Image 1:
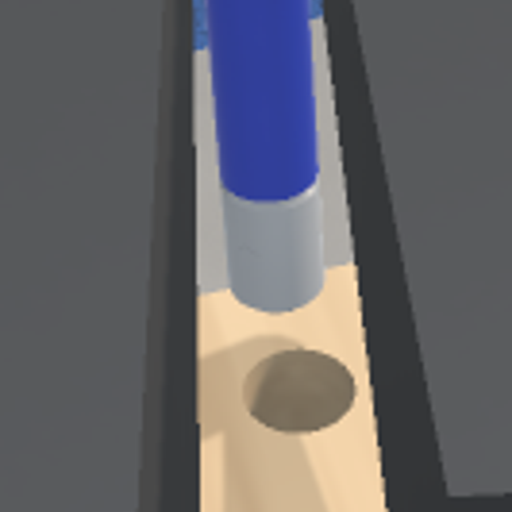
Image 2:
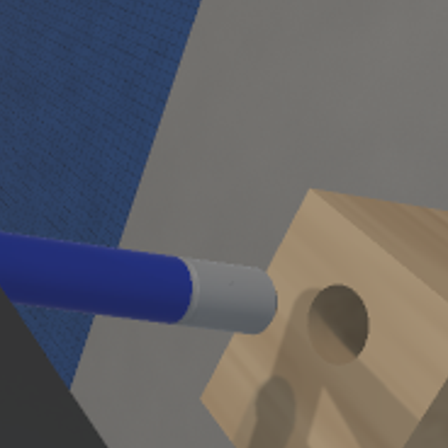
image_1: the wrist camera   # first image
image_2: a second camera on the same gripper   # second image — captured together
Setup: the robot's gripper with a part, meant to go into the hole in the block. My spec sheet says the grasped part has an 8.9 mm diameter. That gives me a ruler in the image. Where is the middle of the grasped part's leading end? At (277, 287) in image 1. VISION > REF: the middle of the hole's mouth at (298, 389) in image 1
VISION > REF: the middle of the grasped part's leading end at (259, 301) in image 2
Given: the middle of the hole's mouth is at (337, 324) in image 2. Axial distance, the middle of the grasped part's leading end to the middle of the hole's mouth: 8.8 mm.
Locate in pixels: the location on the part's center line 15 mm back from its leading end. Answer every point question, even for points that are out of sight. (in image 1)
(267, 151)
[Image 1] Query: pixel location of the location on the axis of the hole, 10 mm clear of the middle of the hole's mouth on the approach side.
(293, 303)
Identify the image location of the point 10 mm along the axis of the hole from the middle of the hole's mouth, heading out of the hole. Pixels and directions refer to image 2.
(269, 314)
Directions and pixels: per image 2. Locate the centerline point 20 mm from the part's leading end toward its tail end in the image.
(121, 283)
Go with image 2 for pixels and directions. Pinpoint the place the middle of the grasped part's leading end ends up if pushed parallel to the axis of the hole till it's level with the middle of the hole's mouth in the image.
(317, 310)
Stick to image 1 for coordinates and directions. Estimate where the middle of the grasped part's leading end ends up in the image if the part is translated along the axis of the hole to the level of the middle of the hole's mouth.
(282, 362)
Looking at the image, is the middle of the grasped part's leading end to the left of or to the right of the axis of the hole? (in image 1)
left
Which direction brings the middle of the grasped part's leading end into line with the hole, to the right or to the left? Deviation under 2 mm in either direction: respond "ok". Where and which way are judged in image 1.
ok
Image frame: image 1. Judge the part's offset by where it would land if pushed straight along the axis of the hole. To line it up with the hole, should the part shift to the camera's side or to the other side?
the camera's side
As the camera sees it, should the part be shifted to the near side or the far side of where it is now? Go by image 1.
the near side
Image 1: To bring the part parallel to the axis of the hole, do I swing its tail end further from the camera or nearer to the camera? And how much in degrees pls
0°
